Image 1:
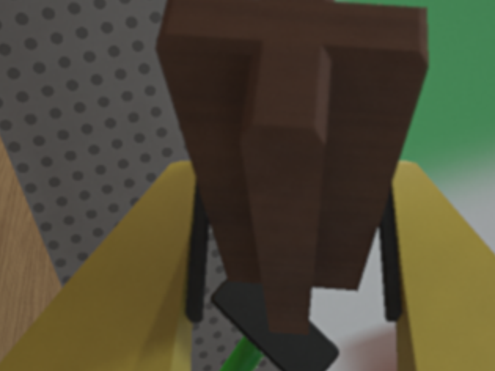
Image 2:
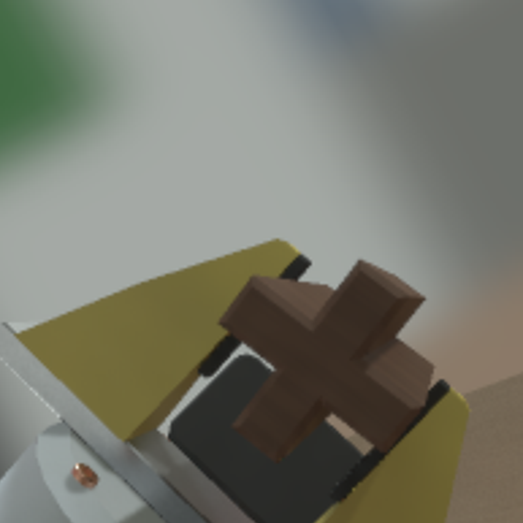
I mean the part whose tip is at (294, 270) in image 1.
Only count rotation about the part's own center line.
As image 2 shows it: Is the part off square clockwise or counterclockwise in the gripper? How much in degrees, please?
5 degrees counterclockwise
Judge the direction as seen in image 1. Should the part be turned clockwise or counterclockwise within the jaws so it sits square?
Counterclockwise
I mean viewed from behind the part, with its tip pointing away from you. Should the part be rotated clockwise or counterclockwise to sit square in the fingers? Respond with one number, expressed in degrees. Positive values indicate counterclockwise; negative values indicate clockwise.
5
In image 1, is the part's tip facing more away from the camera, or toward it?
Away
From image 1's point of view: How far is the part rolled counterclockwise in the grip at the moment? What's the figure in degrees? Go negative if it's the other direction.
-5
